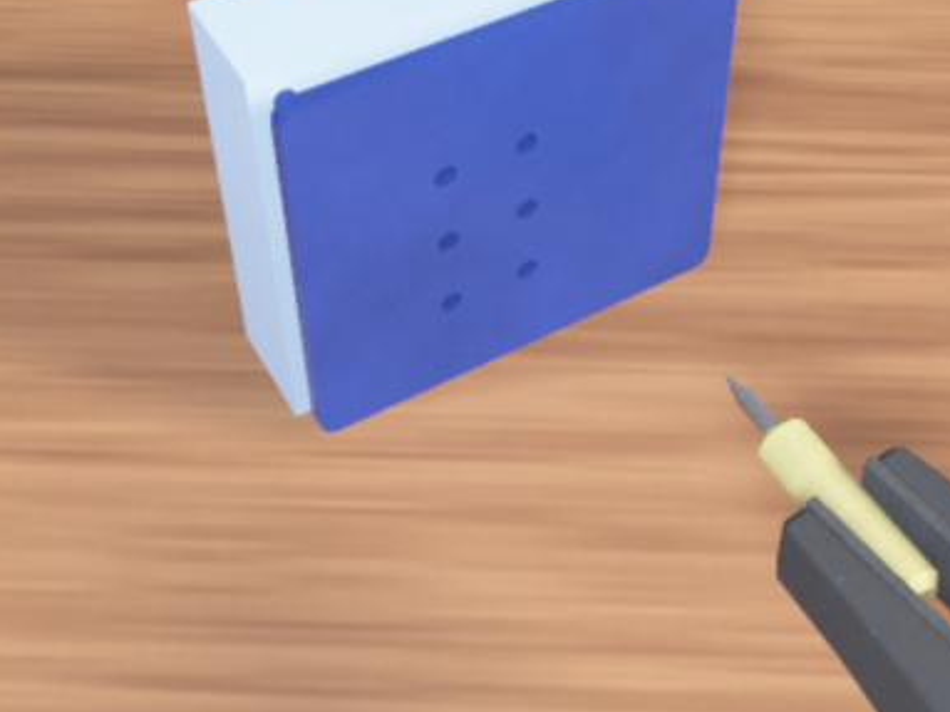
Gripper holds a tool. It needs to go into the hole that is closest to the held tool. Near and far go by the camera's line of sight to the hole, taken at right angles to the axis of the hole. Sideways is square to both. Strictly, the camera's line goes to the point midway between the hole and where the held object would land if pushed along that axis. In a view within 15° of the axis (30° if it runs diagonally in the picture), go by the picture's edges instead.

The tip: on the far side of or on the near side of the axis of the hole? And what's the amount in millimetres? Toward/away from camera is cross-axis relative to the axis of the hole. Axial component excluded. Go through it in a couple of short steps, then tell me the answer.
Tip at [727, 377], hole at [526, 144]
Gap along the axis ≈ 72.4 mm
Pushed straight in, it lands at [526, 146]
Its miss has a component of 1.7 px to the far side
Scale that way ≈ 2.98 px/mm
Offset = 1.7 / 2.98 = 0.6 mm
=> far side, 0.6 mm
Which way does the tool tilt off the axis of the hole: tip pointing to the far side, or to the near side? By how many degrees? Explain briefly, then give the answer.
If it were straight, the tool would be seen about 62° from end-on
It's seen about 62° from end-on
Its rear end leans 62 - 62 = 0°
=> 0 degrees
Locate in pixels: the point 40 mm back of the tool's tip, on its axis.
[865, 537]
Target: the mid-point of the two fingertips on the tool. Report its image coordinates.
[833, 505]
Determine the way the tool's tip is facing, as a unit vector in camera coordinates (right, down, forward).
[-0.52, -0.59, 0.62]
